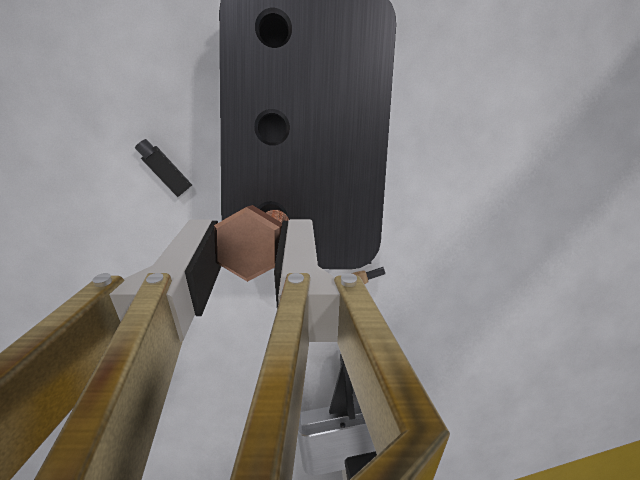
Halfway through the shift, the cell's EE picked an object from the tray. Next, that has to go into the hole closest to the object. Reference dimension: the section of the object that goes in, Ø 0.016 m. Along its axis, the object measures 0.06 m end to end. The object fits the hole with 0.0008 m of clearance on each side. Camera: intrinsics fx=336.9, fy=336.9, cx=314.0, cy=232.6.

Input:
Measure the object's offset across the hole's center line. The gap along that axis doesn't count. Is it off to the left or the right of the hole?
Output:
right

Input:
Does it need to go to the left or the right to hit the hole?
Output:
left

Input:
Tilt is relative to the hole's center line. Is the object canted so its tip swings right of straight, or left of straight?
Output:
Right
